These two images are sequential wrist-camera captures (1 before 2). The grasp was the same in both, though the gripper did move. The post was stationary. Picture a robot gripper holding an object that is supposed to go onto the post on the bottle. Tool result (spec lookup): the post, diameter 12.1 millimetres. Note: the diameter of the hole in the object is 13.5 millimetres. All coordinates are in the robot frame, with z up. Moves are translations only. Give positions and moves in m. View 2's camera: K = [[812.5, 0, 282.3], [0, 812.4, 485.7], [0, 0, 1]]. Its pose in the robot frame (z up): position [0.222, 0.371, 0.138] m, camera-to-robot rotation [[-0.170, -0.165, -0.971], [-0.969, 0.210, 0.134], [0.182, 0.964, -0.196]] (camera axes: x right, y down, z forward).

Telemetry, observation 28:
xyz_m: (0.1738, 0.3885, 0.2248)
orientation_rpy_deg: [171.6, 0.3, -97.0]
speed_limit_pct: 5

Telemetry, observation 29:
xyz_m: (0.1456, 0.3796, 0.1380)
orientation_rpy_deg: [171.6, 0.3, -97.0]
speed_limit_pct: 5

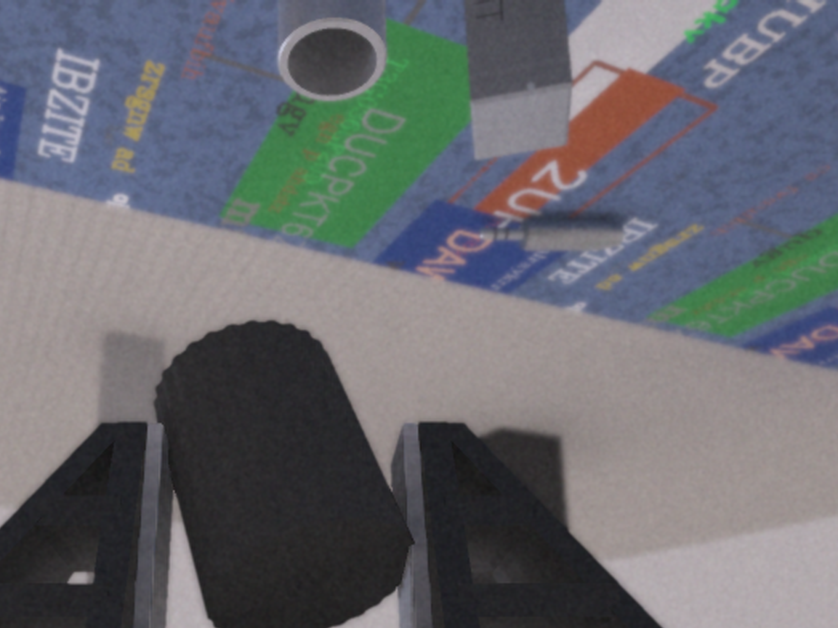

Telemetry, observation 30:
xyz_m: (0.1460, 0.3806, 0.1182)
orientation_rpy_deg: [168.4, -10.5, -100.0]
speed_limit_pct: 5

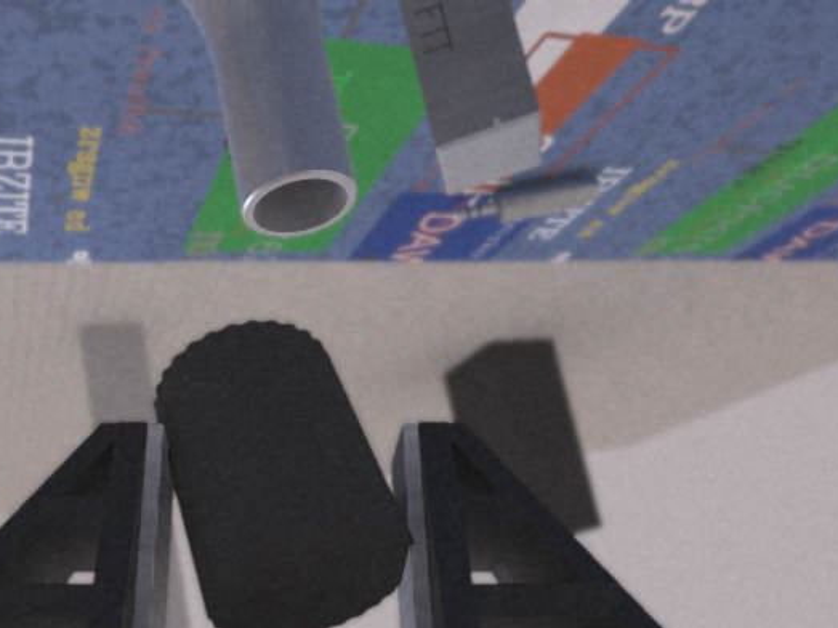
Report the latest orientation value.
[168.4, -10.5, -100.0]

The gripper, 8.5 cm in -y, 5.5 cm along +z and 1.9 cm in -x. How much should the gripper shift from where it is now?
(-0.0190, -0.0850, 0.0550)
